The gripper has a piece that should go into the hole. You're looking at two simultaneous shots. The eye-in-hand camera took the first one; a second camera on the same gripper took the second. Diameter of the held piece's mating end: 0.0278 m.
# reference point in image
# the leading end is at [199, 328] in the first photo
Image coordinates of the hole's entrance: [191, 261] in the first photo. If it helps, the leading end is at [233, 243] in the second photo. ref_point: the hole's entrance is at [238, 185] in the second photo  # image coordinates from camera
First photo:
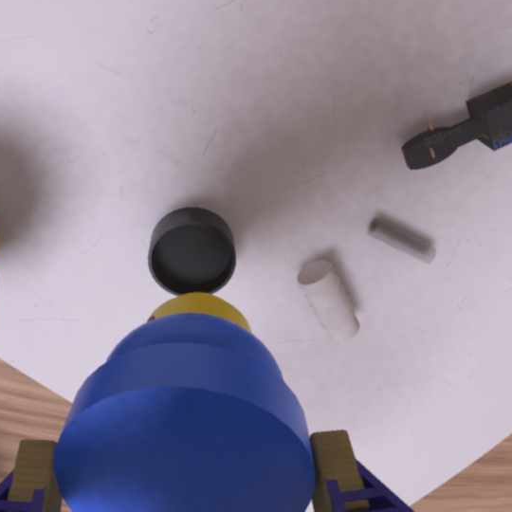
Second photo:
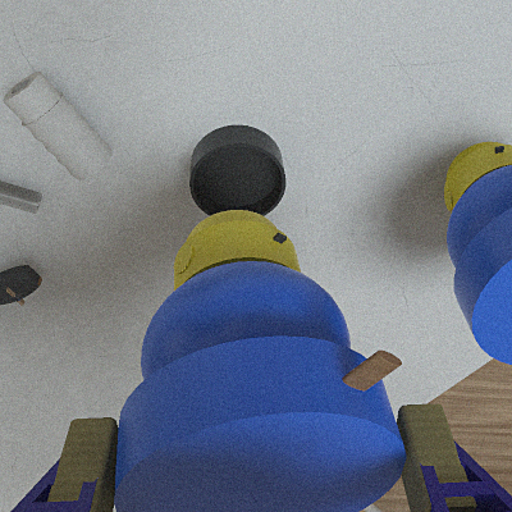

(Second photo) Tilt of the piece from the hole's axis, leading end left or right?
left
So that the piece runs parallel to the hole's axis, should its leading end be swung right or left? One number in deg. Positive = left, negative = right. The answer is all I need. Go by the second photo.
-3
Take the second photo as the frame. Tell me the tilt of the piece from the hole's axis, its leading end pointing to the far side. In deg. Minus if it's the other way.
-5
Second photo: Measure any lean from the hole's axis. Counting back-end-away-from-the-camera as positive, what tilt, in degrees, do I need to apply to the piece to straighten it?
-5 degrees
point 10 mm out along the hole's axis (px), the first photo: [191, 275]
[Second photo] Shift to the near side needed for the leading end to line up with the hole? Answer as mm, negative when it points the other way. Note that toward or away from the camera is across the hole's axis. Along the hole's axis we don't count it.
-4.4
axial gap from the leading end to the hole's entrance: 36.2 mm
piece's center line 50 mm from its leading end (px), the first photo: [188, 433]
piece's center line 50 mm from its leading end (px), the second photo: [253, 403]
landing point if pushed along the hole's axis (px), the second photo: [230, 174]
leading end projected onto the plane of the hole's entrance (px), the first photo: [198, 271]
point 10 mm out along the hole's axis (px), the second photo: [239, 202]
